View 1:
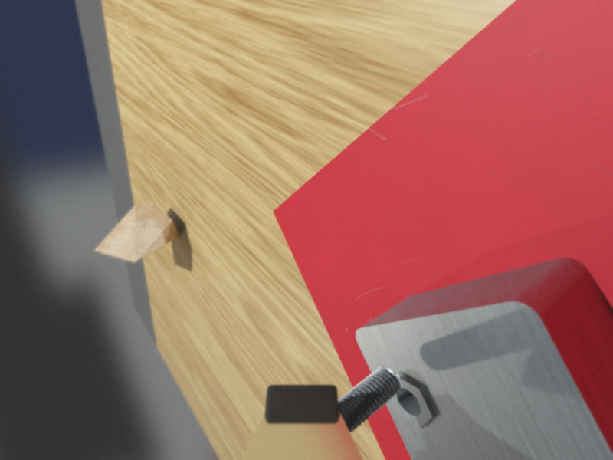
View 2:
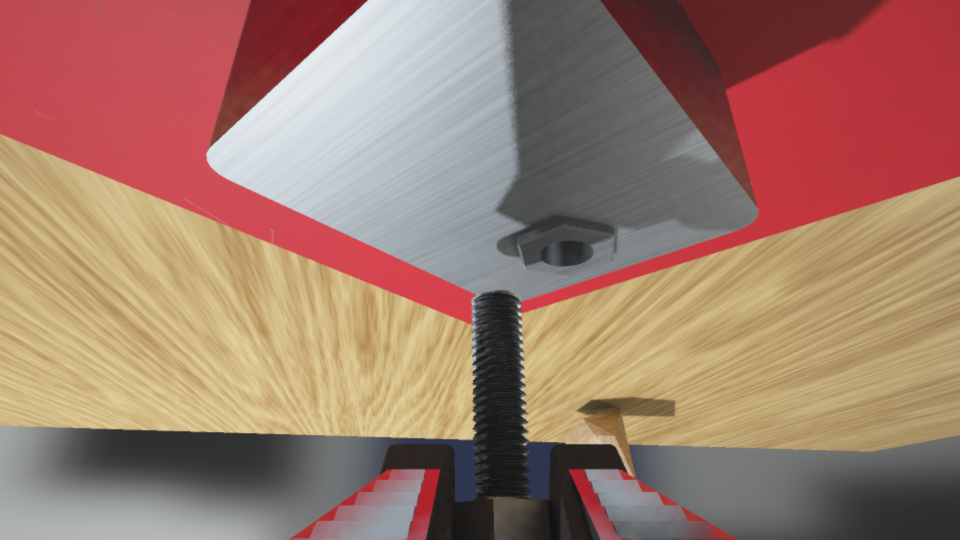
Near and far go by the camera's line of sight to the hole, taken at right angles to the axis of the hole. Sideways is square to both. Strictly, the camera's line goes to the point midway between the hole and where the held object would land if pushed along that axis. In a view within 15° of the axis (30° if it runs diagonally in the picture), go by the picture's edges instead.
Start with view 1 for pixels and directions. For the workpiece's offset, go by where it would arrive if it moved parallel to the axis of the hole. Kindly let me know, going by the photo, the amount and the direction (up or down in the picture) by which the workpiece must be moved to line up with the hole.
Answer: Down, 7.4 mm

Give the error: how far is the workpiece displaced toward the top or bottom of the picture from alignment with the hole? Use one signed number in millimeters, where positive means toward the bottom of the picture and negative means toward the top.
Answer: -7.4 mm

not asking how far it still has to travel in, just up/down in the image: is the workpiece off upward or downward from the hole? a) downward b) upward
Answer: b

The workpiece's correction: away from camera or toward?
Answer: Away from the camera.

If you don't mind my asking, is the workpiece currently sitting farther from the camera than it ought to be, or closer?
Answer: closer
